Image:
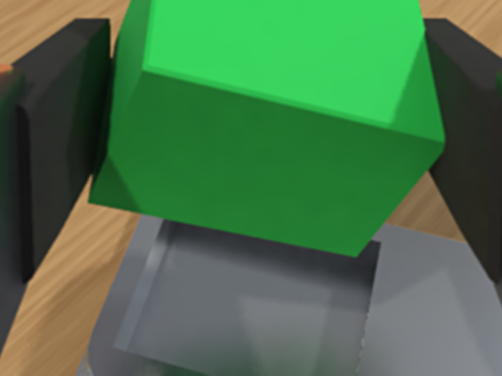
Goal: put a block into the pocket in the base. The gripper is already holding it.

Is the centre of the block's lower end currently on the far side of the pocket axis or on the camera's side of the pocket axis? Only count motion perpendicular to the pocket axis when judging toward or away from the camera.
far side
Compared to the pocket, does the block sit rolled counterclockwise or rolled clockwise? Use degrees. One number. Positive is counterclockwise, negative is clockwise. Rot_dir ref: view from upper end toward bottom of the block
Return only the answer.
15
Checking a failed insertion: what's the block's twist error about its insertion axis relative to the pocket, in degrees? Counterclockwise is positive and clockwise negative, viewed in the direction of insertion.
15°
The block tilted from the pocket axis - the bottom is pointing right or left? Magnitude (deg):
left, 20 deg
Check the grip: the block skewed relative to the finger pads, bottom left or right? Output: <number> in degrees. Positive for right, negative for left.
-20
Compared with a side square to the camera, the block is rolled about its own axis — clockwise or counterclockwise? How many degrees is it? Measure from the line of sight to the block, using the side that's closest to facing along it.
counterclockwise, 22 deg
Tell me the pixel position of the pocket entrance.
[253, 292]
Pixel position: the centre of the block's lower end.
[228, 146]
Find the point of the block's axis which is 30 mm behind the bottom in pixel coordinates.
[289, 35]
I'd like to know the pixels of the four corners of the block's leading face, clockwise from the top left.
[116, 47], [336, 101], [351, 255], [90, 202]
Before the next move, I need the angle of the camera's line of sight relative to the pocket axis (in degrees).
27 deg
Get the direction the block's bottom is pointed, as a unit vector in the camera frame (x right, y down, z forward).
[-0.35, 0.71, 0.61]
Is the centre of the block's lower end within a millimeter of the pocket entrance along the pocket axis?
no
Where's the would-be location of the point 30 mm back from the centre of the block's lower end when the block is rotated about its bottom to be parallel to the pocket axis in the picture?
[225, 31]
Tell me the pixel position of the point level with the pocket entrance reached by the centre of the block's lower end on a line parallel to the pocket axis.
[231, 286]
